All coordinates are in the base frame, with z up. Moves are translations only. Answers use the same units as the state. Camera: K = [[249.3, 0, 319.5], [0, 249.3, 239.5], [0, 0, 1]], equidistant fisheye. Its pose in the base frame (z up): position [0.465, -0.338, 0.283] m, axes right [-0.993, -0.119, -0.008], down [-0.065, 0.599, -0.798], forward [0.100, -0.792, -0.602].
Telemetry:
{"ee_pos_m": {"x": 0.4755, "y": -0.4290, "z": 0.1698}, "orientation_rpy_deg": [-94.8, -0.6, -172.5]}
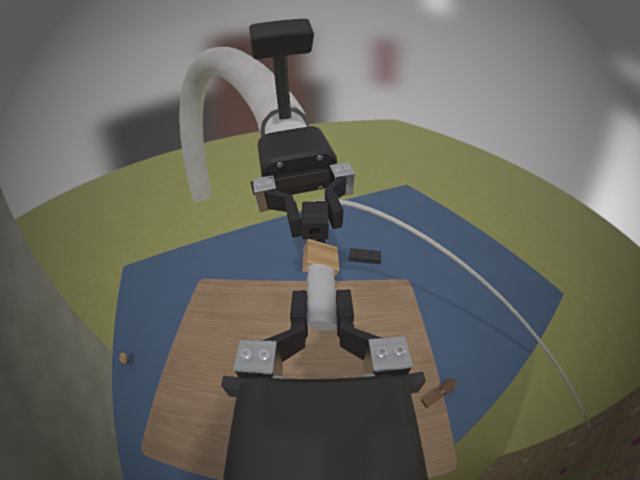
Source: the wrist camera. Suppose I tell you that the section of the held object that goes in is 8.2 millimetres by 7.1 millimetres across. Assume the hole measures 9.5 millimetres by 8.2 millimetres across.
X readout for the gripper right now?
0.4755 m
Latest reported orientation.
[-94.8, -0.6, -172.5]
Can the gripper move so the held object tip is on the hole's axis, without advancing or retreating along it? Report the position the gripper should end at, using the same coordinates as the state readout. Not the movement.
{"x": 0.4791, "y": -0.4283, "z": 0.1707}
